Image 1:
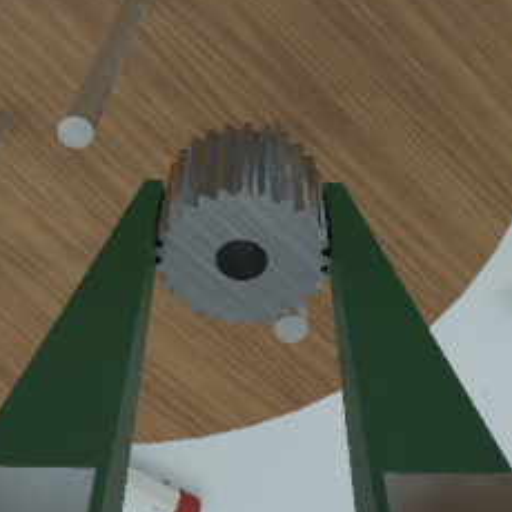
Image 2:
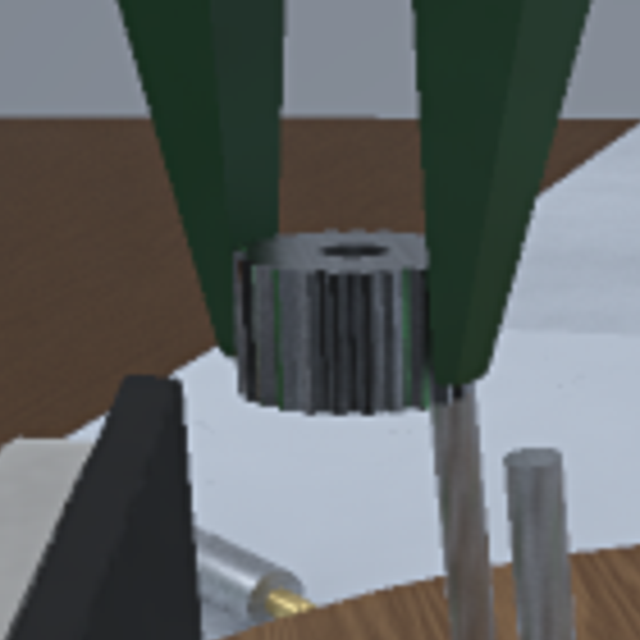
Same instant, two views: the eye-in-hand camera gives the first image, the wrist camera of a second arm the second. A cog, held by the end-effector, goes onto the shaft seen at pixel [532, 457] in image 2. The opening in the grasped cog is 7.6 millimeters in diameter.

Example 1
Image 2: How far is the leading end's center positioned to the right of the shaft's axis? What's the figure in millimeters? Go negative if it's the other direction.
-17.3
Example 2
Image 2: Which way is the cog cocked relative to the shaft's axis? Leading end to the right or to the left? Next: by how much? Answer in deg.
left, 4.2°
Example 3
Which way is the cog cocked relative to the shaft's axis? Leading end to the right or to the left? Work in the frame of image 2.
left
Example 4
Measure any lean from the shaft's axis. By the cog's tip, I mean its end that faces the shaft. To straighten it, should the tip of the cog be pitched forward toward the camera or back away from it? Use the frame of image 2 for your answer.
The tip should be pitched back away from the camera.
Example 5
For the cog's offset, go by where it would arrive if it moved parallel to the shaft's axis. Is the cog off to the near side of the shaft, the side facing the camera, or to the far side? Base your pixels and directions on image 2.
far
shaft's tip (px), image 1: (75, 132)
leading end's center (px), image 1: (244, 188)
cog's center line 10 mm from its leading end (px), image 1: (242, 234)
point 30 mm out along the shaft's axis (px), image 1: (13, 266)
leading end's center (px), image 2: (357, 387)
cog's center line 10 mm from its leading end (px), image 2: (355, 296)
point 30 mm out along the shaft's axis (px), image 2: (510, 157)
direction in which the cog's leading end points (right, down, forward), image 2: [-0.01, 0.96, 0.29]
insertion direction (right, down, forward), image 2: [0.05, 0.93, 0.36]
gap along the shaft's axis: 1.4 mm
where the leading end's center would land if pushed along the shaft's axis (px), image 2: (358, 400)
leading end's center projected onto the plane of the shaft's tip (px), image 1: (244, 182)
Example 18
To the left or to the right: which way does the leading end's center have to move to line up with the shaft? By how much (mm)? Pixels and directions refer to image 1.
left, 28.9 mm
